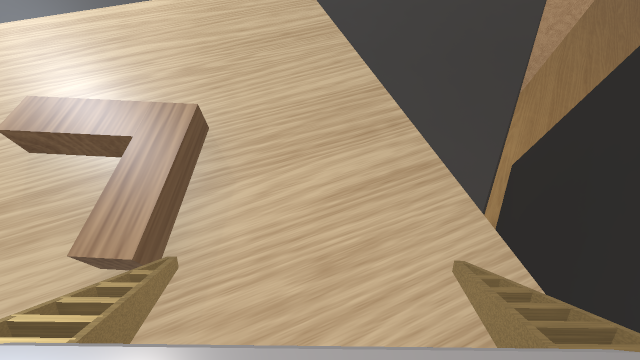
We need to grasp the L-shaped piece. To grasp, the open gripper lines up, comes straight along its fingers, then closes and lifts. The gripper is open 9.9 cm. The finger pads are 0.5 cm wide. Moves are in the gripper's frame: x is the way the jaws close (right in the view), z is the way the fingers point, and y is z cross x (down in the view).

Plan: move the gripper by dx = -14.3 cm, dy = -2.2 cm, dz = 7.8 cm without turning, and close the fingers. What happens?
A finger hits the L-shaped piece on the way in.

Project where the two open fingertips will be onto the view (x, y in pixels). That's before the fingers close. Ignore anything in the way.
(0, 150) and (164, 153)

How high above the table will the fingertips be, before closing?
1.2 cm

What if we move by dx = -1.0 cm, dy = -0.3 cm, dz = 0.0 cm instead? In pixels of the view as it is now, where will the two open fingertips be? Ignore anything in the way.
(147, 255) and (426, 259)

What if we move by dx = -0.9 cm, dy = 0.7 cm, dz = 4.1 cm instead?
(201, 224) and (395, 227)
